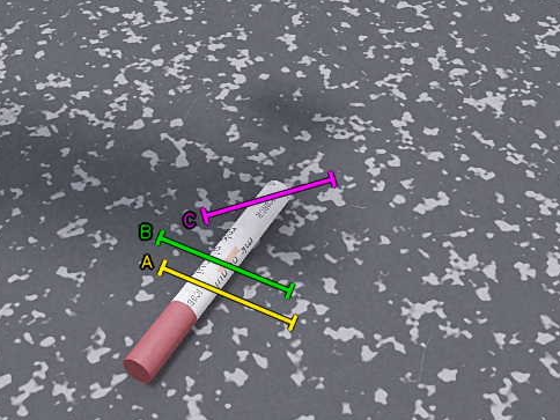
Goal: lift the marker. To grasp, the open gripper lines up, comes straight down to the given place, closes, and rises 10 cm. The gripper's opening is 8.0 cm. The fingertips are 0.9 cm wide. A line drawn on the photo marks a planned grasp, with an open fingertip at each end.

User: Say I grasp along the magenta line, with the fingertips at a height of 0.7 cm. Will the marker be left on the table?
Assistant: Yes
